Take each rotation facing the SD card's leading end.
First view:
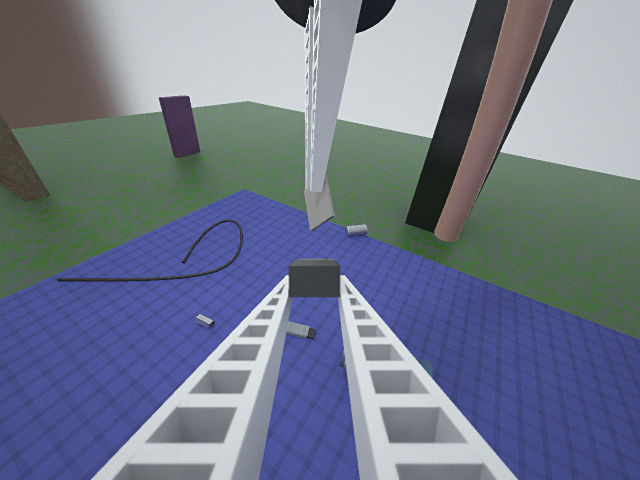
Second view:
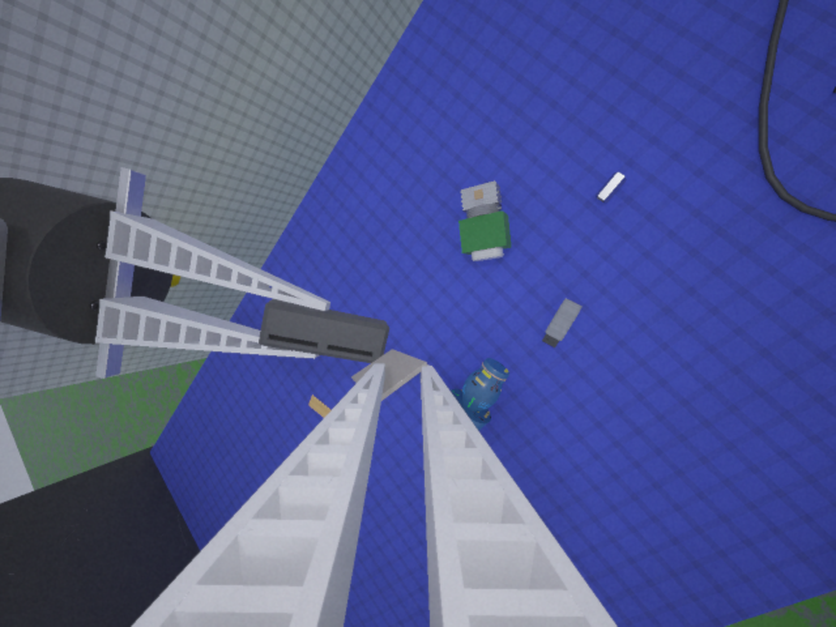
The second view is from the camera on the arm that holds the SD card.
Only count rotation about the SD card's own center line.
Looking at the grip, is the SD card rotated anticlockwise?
No
